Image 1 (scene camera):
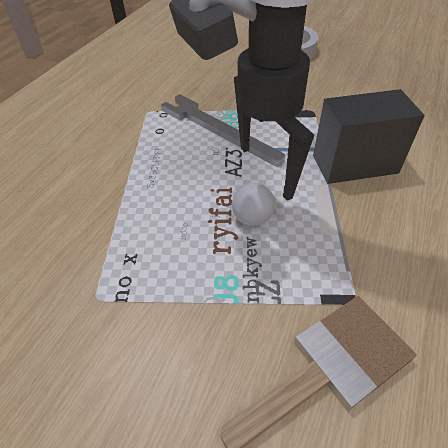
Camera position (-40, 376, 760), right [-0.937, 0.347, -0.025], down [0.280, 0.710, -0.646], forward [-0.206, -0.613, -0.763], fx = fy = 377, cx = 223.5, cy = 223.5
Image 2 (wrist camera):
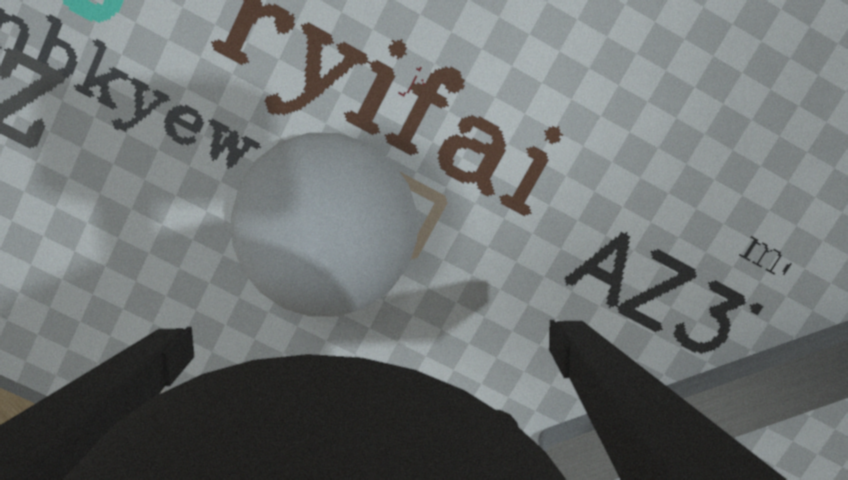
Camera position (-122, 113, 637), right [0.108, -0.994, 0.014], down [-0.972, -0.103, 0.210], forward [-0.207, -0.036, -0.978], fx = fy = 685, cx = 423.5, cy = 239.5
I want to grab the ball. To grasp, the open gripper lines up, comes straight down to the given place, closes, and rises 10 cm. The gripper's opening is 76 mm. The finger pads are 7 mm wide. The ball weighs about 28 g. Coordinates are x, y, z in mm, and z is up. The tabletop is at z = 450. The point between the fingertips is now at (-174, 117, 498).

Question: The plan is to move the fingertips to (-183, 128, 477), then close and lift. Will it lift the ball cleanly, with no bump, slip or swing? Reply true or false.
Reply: false

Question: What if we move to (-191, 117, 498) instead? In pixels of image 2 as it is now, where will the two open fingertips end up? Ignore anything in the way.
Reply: (190, 412) and (537, 404)
